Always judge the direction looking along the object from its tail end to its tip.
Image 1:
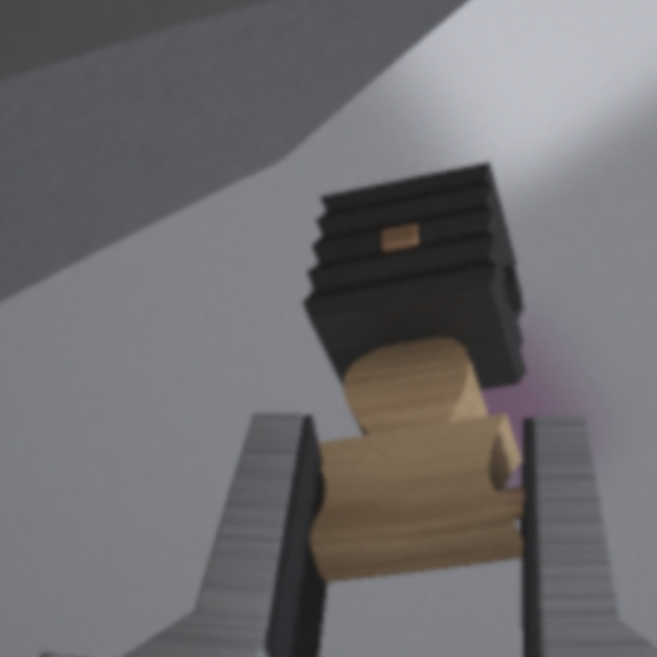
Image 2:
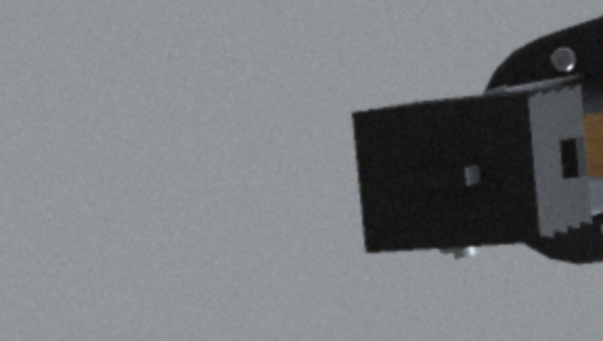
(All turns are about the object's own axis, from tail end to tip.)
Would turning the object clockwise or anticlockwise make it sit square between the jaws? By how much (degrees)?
clockwise, 12°
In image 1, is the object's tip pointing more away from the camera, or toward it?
away
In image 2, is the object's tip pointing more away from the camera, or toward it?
toward
